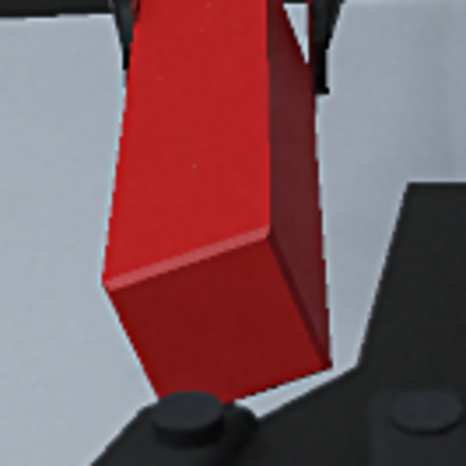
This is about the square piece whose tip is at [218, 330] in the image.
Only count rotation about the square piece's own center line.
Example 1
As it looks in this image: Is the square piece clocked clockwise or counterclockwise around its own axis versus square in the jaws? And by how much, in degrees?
Counterclockwise, 18°
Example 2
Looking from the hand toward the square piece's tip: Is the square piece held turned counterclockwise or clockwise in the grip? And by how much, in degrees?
Clockwise, 18°
